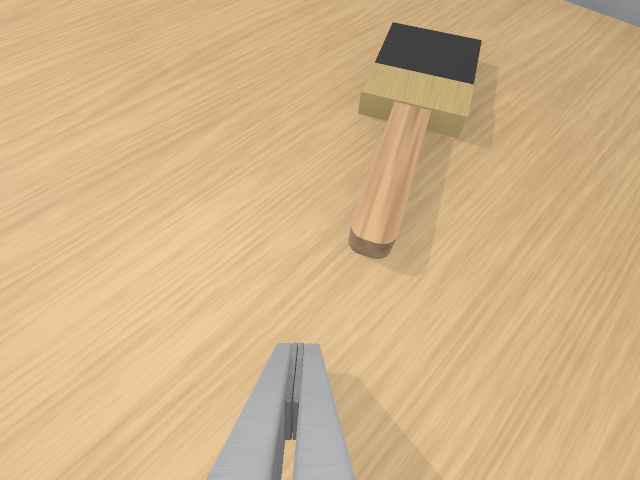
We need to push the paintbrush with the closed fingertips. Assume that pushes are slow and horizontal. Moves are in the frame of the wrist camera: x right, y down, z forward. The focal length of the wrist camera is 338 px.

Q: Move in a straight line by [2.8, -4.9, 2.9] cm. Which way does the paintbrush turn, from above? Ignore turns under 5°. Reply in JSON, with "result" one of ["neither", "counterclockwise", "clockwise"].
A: {"result": "neither"}
